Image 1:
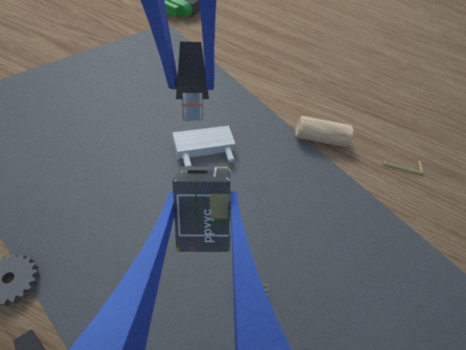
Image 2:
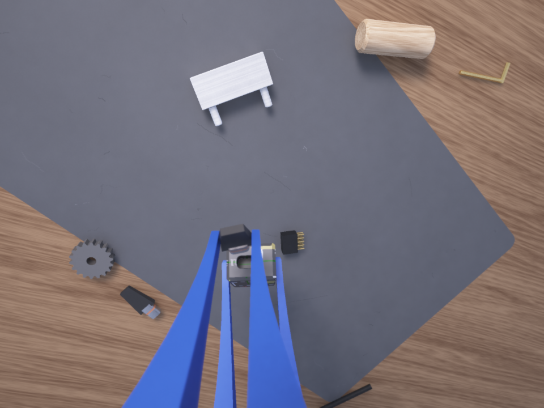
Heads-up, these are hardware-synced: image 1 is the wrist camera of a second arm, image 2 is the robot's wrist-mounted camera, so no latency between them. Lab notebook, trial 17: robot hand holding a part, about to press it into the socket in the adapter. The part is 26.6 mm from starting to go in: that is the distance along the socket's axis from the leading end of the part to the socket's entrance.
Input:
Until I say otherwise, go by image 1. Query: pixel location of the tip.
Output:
[193, 119]
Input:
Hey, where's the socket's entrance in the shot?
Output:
[197, 171]
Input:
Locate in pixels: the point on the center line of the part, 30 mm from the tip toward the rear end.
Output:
[191, 57]
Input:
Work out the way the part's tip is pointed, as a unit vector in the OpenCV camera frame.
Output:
[-0.01, 0.95, 0.30]
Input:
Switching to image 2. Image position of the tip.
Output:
[239, 246]
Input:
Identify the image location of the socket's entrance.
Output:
[246, 261]
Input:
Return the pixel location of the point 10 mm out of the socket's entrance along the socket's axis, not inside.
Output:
[245, 258]
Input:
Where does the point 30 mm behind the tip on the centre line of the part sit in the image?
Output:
[233, 233]
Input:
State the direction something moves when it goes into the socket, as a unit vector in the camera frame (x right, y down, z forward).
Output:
[-0.01, 0.31, 0.95]
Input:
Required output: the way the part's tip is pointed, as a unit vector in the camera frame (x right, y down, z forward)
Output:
[-0.01, 0.31, 0.95]
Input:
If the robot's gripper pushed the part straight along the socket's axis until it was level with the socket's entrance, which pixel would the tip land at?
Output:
[242, 255]
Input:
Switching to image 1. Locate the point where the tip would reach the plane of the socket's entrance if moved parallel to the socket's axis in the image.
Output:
[194, 169]
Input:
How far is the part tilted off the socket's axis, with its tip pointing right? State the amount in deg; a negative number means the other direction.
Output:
0
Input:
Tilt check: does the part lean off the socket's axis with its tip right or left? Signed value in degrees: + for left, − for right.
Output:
0
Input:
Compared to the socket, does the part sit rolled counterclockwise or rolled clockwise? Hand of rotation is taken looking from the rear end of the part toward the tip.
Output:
counterclockwise
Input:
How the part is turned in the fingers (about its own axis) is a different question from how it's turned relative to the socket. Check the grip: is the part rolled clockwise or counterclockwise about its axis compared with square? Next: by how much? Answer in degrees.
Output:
counterclockwise, 10 degrees
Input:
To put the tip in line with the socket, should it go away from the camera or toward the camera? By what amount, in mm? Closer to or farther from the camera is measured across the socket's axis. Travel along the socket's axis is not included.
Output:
toward, 4 mm
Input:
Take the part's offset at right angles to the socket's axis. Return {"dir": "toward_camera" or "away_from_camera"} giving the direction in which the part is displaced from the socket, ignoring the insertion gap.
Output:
{"dir": "away_from_camera"}
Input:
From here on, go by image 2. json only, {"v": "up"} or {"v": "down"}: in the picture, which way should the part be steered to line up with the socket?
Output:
{"v": "down"}
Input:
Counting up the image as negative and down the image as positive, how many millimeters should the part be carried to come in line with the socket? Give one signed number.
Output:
+4 mm
